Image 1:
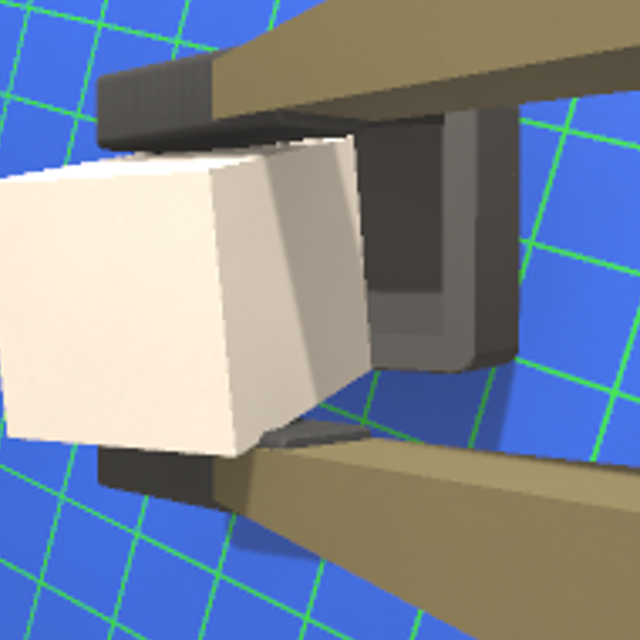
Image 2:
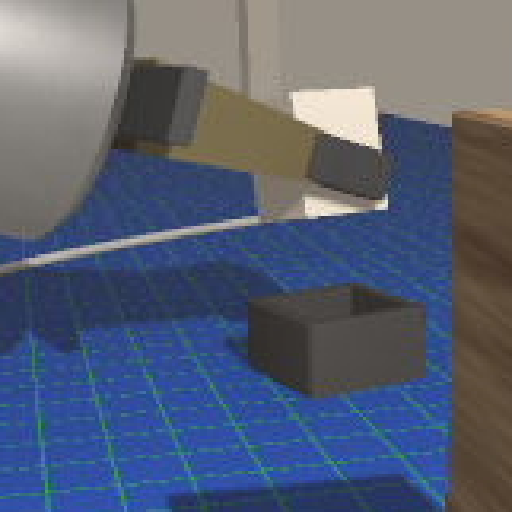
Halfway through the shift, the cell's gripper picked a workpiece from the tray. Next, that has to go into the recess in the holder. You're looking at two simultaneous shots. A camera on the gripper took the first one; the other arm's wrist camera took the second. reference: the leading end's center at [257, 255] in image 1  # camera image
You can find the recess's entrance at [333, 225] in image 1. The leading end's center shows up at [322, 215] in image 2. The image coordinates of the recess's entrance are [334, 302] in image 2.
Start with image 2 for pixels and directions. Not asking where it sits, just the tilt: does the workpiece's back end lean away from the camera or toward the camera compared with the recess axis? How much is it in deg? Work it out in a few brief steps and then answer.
If it were straight, the workpiece would be seen about 81° from end-on
It's seen about 89° from end-on
Its back end leans 89 - 81 = 8° away from the camera, so its leading end points toward the camera
Final answer: 8° away
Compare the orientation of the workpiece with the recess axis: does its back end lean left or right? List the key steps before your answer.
Leading end at [322, 215]
30 mm back along its center line: [310, 117]
If it were straight, that would be at [320, 116]
The difference has a component of 10.0 px left
At about 3.35 px/mm, that's 10.0 / 3.35 = 3.0 mm
Its back end leans asin(3.0 / 30) = 6° that way, so its leading end points right
Final answer: Left
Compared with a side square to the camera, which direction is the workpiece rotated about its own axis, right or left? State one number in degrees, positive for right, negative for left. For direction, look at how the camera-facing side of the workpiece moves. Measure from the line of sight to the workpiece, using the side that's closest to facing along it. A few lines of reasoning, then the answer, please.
Across its leading end, its midline runs from [281, 221] to [361, 211]
Square to the camera, that would run from [275, 221] to [369, 210]
So it's rolled about 32° right
Final answer: 32
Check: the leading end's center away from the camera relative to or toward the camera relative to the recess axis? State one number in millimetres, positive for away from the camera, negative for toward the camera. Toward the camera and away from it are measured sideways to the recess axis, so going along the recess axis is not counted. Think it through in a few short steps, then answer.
Image 2: leading end at [322, 215], recess at [334, 302]
Image 1: leading end at [257, 255], recess at [333, 225]
Let g be the gap along the axis, d the offset away from image 2's camera, and s the offset to the right in image 2
s ≈ -3.2 mm
In image 2 it looks 26.1 mm out along the axis: 0.97 g + 0.23 d = 26.1
In image 1 it looks 4.6 mm across the axis (down is positive): 0.89 d - 0.45 s = 4.6
Solving: g = 26.1 mm, d = 3.6 mm
Final answer: 3.6
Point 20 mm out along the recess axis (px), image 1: [272, 220]
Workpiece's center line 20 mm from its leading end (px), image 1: [179, 284]
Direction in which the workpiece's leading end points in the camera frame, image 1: [0.55, -0.16, 0.82]
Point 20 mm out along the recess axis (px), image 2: [333, 237]
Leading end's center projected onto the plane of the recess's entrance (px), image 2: [324, 299]
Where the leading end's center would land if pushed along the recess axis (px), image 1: [339, 258]
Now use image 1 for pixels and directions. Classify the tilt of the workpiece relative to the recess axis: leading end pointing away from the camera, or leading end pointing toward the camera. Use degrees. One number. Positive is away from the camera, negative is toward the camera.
1
